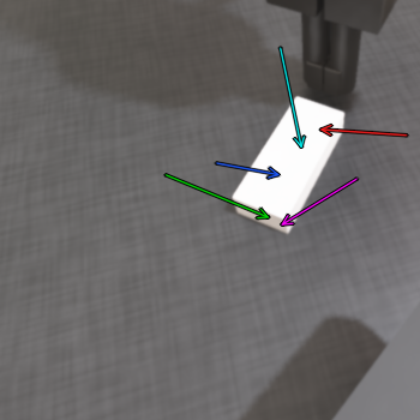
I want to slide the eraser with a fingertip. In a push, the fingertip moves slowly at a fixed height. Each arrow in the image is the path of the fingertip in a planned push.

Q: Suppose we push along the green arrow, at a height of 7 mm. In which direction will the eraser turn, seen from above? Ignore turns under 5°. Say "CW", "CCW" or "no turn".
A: CCW
